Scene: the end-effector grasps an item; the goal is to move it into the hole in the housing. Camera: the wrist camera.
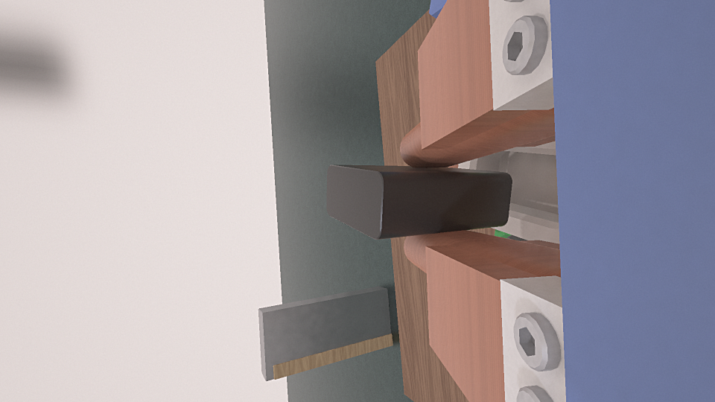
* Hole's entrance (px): (514, 182)
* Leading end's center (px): (466, 193)
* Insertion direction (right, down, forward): [0.89, -0.03, 0.46]
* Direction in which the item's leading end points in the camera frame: [0.89, -0.03, 0.46]
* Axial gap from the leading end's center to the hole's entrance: 16 mm
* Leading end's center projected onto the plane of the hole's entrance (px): (496, 192)
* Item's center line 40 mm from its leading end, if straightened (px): (374, 196)
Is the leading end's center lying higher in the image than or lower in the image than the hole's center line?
Lower
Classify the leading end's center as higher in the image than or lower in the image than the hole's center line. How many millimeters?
Lower, 4 mm
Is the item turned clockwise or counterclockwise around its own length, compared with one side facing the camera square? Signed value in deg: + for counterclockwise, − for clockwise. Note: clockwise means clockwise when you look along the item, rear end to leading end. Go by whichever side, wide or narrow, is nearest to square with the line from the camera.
-9.1
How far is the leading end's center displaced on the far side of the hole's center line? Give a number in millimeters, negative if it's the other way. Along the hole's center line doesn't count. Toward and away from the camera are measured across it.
8
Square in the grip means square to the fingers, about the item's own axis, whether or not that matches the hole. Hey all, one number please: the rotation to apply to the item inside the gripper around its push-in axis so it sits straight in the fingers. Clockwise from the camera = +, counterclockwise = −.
-9.8°
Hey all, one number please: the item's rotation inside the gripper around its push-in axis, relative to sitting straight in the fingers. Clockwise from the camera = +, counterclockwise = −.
9.8°
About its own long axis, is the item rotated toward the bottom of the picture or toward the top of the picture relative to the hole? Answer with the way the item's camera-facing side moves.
Up
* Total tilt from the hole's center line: 0.0°
